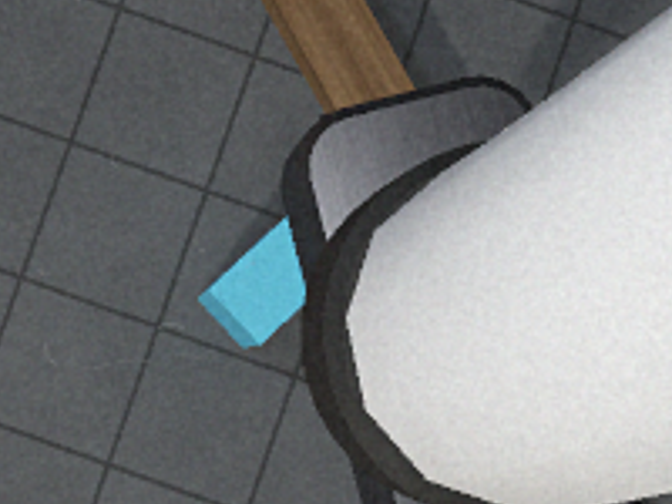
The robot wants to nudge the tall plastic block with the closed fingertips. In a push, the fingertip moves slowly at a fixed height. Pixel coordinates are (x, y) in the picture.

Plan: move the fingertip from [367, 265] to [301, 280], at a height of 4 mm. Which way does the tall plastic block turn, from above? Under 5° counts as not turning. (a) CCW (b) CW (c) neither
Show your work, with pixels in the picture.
In the picture, it goes mostly left.
The center of mass is at [264, 285]. Projected to the push's height, it's at [256, 289].
The push's line passes through the center of mass.
Pushing left, through the center of mass, slides it with almost no turn.
Answer: c
